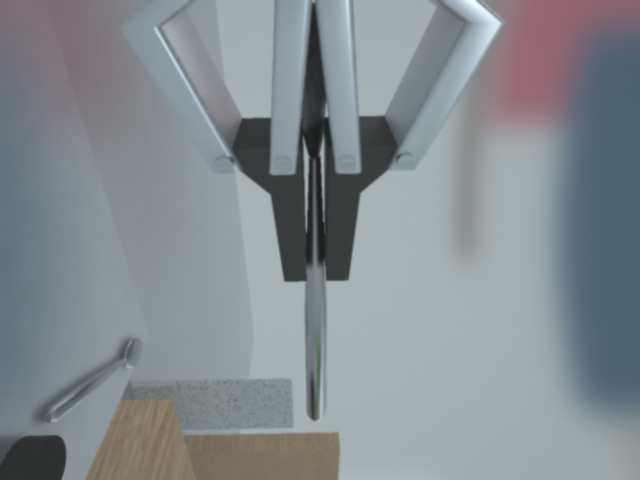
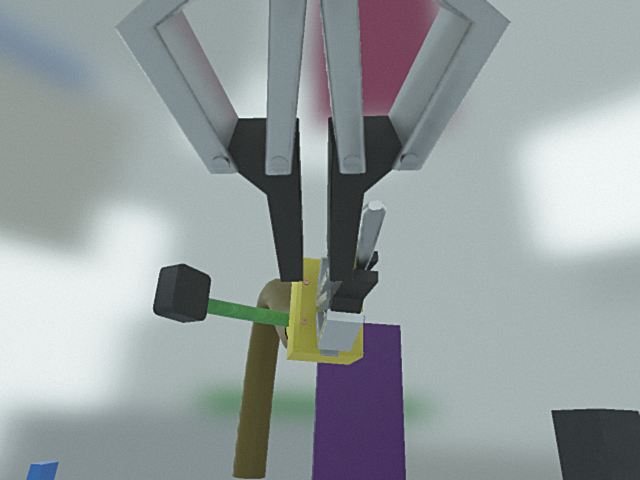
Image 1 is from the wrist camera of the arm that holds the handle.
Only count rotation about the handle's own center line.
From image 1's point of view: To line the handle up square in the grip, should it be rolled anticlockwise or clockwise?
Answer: anticlockwise
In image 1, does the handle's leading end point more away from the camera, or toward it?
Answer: away
